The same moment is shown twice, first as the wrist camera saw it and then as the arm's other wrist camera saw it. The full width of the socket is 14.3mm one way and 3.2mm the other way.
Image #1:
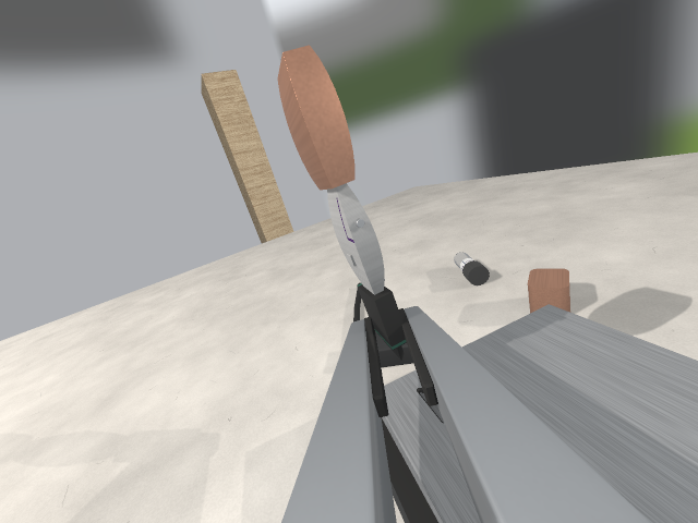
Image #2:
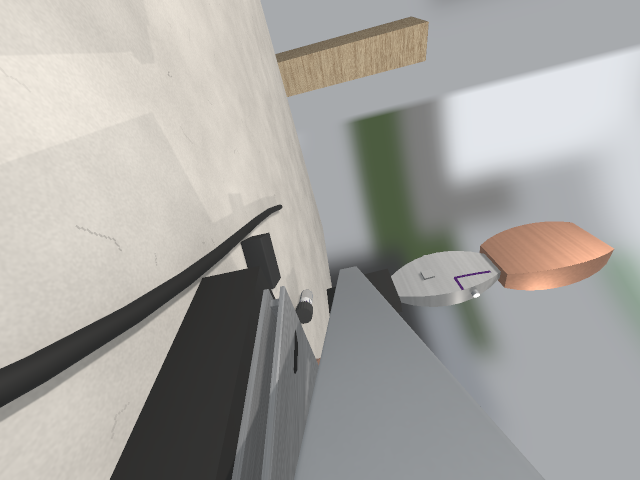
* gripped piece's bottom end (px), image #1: (395, 348)
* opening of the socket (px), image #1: (434, 402)
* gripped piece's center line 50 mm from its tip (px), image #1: (345, 210)
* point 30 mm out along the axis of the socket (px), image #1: (414, 320)
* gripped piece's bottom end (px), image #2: (328, 304)
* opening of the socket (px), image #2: (296, 352)
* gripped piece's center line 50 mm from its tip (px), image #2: (469, 271)
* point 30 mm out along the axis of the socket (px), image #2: (386, 336)
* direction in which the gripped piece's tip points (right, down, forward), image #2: [-0.96, 0.26, 0.11]
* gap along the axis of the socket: 13.0 mm
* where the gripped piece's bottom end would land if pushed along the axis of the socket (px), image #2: (294, 311)
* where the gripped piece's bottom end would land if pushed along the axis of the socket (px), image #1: (403, 378)

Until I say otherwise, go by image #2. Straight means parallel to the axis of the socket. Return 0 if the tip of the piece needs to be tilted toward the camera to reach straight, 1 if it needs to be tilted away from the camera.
0

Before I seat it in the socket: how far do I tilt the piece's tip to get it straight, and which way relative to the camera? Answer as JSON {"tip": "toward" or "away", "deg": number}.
{"tip": "toward", "deg": 2.9}

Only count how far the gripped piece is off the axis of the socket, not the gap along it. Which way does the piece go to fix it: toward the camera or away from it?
Toward the camera, 6.1 mm.

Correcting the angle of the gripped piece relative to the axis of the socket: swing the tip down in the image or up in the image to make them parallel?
up

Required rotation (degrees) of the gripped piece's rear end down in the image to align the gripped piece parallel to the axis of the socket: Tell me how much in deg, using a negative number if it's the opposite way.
+2.4
